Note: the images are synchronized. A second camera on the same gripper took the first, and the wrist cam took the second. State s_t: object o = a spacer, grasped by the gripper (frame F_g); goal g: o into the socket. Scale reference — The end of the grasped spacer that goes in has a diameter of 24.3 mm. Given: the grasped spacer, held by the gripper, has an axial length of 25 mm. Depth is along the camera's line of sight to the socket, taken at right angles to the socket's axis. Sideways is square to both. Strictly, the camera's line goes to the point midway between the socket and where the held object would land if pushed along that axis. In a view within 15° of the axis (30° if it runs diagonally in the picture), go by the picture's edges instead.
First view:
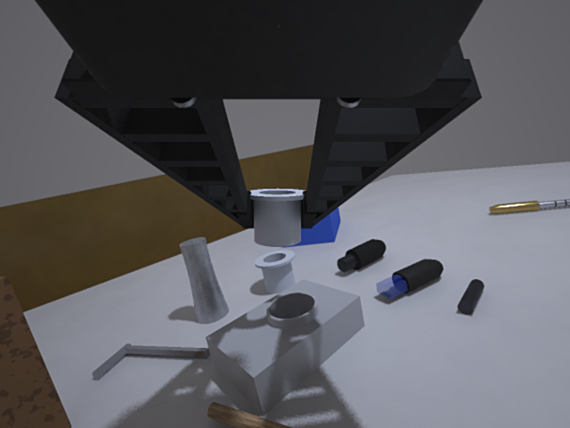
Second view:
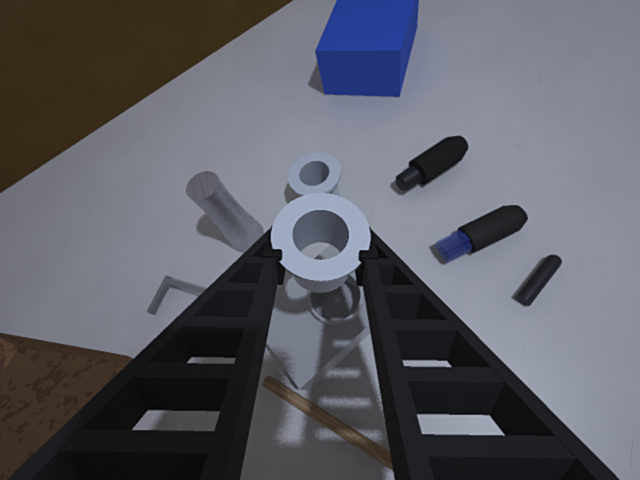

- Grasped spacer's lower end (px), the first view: (277, 239)
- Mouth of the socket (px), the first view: (291, 305)
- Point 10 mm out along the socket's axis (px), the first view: (288, 288)
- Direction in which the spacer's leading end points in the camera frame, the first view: [0.00, 0.98, 0.19]
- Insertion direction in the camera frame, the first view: [0.20, 0.96, 0.20]
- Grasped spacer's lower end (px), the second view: (320, 263)
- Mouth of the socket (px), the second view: (334, 294)
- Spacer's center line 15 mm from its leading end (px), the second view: (320, 247)
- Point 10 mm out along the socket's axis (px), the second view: (331, 288)
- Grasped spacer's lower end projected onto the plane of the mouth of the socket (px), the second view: (334, 291)
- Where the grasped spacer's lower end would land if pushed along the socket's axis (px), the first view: (291, 303)
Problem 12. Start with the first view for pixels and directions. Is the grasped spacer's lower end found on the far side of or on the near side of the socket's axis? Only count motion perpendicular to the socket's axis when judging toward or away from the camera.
Far side
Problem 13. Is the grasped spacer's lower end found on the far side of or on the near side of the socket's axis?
Far side
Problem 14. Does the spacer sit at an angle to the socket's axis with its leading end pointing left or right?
Left
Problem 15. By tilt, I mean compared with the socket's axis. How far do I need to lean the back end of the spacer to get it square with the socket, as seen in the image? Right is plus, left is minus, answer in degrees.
-12°
